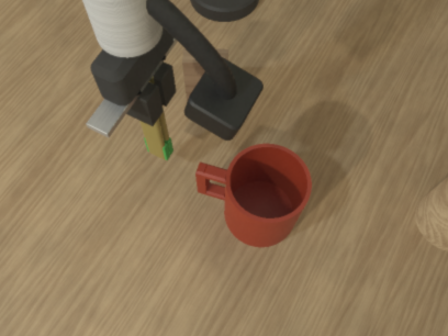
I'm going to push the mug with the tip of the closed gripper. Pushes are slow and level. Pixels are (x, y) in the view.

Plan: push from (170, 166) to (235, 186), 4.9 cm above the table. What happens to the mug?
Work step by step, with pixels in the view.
In the view, it goes mostly right.
The center of mass is at (256, 198). Projected to the push's height, it's at (258, 193).
The push's line passes through the center of mass.
Pushing right, through the center of mass, slides it with almost no turn.
Answer: It slides along with almost no turn.
